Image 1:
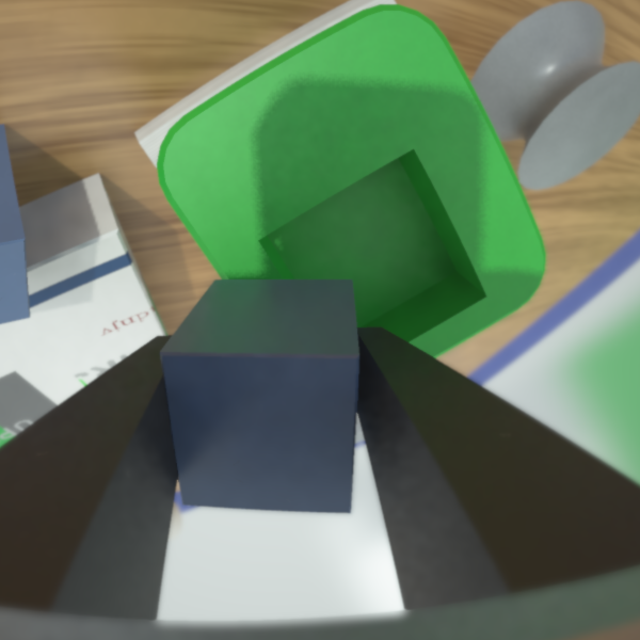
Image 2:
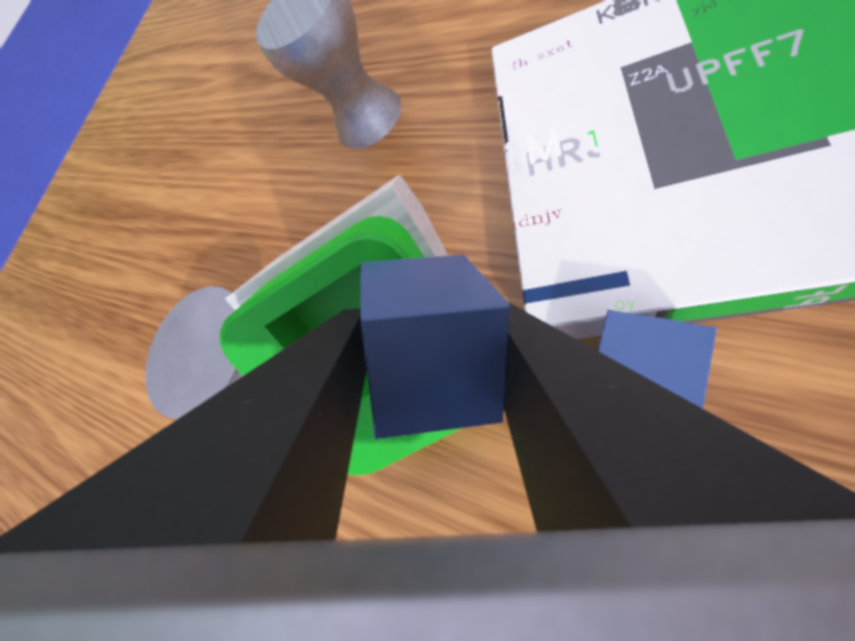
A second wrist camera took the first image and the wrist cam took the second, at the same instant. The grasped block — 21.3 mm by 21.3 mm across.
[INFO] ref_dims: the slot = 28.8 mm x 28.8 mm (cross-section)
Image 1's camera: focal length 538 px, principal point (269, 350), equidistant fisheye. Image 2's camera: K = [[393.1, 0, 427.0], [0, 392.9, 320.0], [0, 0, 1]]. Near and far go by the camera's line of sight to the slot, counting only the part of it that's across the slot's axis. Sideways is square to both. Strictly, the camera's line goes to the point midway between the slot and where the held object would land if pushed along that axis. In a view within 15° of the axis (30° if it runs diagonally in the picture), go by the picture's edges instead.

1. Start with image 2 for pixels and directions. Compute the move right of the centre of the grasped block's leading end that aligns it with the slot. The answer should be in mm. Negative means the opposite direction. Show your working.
Leading end at (415, 305), slot at (350, 342)
Gap along the axis ≈ 4.4 mm
Pushed straight in, it lands at (415, 298)
Its miss has a component of 54.2 px right
Scale that way ≈ 4.32 px/mm
Offset = 54.2 / 4.32 = 12.5 mm
Final answer: -12.5

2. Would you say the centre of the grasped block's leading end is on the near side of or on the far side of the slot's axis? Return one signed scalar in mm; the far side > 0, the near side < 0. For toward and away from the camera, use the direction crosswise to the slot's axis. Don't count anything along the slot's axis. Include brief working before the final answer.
Image 2: leading end at (415, 305), slot at (350, 342)
Image 1: leading end at (284, 342), slot at (379, 268)
Let g be the gap along the axis, d the offset away from image 2's camera, and s the offset to the right in image 2
s ≈ 12.5 mm
In image 2 it looks -12.0 mm out along the axis: 0.48 g + 0.87 d - 0.12 s = -12.0
In image 1 it looks -0.1 mm out along the axis: 0.33 g - 0.55 d - 0.76 s = -0.1
Solving: g = 4.4 mm, d = -14.5 mm
Final answer: -14.5

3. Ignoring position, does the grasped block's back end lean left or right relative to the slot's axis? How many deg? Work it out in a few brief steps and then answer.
Leading end at (415, 305)
20 mm back along its center line: (430, 349)
If it were straight, that would be at (414, 349)
The difference has a component of 15.3 px right
At about 5.81 px/mm, that's 15.3 / 5.81 = 2.6 mm
Its back end leans asin(2.6 / 20) = 7° that way, so its leading end points left
Final answer: 7 deg right

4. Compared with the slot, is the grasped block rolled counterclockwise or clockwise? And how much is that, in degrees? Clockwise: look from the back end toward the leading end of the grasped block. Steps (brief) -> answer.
Across its leading end, its midline runs from (366, 310) to (463, 301)
Matched to the slot, that would run from (375, 331) to (457, 278)
So it's rolled about 30° clockwise
Final answer: 30 deg clockwise
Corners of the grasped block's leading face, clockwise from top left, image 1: (215, 279), (352, 279), (349, 402), (224, 399)
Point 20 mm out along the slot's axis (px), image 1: (411, 309)
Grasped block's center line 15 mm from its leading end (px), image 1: (274, 385)
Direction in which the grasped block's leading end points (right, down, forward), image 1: [0.12, -0.40, 0.91]
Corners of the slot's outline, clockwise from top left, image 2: (264, 326), (364, 261), (433, 358), (339, 411)
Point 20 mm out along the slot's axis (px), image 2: (334, 390)
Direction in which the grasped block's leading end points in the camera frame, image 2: [-0.15, -0.41, 0.90]
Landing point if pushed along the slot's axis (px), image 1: (283, 332)

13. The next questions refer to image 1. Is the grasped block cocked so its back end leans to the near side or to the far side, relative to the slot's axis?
Near side

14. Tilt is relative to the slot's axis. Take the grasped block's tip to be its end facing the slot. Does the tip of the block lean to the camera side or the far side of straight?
It leans to the far side, by 3°.

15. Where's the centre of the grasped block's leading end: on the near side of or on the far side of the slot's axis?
Far side
